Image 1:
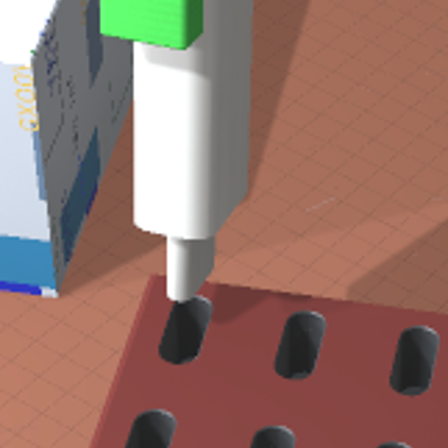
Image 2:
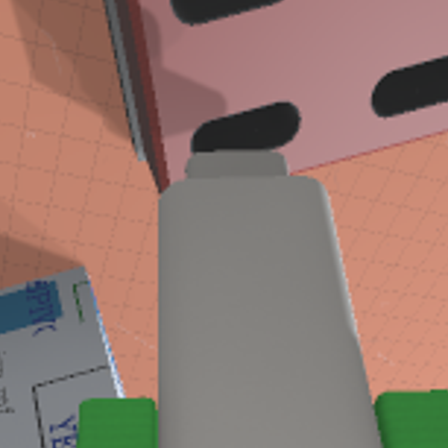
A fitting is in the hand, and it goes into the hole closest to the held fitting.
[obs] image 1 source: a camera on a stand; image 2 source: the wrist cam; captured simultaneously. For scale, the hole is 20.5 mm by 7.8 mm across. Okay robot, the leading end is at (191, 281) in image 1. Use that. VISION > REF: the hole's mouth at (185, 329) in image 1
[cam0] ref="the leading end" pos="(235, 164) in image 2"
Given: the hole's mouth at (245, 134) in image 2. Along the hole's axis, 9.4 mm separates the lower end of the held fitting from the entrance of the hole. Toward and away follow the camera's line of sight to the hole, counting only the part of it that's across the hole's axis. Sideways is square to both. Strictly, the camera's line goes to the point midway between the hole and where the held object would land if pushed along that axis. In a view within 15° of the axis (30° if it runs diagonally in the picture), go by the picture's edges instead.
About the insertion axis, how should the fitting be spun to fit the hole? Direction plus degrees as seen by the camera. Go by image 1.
CCW 7°

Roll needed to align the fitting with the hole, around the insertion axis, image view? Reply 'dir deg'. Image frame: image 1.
ccw 7

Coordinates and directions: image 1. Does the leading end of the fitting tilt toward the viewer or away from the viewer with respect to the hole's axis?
toward

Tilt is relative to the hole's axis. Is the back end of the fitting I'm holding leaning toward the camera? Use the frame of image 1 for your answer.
No.

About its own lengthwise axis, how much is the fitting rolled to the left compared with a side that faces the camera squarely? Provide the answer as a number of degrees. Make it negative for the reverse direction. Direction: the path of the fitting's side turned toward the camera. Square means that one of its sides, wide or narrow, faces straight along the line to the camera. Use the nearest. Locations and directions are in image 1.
+20

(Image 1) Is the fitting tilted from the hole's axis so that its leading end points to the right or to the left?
left

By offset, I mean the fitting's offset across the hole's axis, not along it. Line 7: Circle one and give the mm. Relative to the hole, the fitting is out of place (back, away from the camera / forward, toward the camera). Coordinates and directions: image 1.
Back, away from the camera, 4.1 mm

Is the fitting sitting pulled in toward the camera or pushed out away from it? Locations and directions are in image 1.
Pushed out away from the camera, 4.1 mm.

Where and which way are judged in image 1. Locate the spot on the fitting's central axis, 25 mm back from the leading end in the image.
(192, 171)

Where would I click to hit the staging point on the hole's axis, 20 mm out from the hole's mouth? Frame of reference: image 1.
(182, 255)

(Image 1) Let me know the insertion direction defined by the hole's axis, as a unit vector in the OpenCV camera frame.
[-0.09, 0.68, 0.73]

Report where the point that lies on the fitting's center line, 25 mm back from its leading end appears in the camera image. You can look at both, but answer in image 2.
(244, 254)

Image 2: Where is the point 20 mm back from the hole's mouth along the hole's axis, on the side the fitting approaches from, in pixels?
(277, 193)

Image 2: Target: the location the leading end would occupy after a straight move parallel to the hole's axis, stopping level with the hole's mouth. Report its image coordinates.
(222, 138)

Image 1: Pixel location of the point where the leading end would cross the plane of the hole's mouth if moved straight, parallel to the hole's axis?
(192, 315)
